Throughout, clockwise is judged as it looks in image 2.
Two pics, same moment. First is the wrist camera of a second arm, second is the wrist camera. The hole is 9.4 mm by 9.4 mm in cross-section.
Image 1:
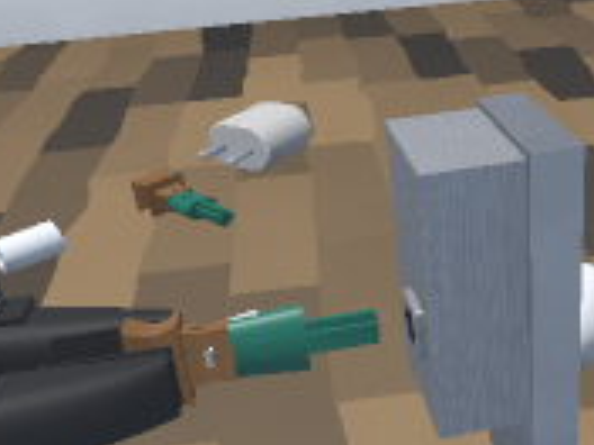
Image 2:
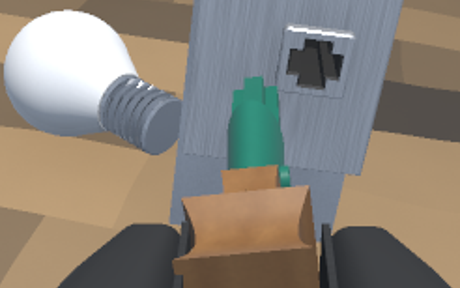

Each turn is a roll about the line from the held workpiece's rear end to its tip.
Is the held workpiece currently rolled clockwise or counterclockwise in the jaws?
Counterclockwise
